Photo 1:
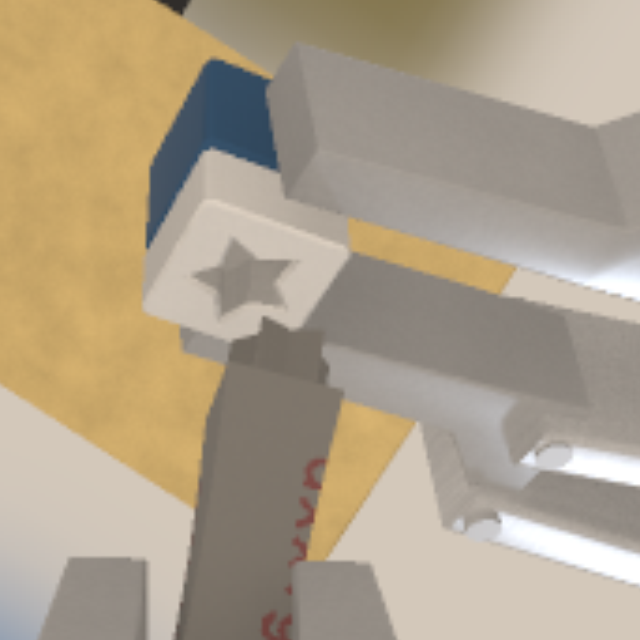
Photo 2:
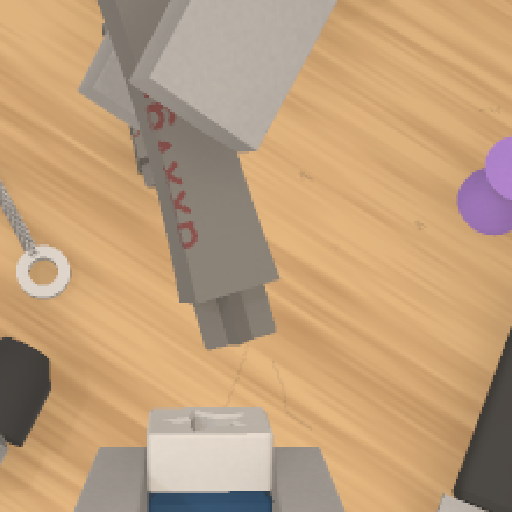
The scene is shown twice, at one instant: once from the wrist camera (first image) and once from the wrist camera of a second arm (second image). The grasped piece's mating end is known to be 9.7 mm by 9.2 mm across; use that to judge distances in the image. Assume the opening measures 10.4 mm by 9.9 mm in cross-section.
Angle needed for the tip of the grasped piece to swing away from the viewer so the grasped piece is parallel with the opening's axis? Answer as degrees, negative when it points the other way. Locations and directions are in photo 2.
2
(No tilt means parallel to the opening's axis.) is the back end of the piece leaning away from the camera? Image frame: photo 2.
yes
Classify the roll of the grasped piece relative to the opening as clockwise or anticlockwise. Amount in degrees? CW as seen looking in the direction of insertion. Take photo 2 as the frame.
Anticlockwise, 13 deg
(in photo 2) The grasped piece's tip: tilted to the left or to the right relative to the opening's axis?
Right
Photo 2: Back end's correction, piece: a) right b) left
a
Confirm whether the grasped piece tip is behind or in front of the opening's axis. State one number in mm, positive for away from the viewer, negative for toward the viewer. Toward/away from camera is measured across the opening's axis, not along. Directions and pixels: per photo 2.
-2
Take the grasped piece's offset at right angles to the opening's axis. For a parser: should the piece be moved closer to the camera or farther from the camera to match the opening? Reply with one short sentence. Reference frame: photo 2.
It should be moved farther from the camera.
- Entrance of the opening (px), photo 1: (244, 283)
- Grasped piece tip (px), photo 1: (284, 343)
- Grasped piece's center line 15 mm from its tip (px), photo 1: (259, 484)
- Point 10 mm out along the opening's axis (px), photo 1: (243, 355)
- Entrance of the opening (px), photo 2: (208, 420)
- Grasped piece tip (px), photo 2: (241, 340)
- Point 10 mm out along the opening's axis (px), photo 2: (208, 347)
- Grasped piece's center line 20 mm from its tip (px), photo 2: (201, 192)
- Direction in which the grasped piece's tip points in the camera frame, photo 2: [0.27, 0.95, 0.16]
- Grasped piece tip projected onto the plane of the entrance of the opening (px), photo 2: (241, 423)
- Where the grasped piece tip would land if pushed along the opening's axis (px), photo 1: (283, 260)
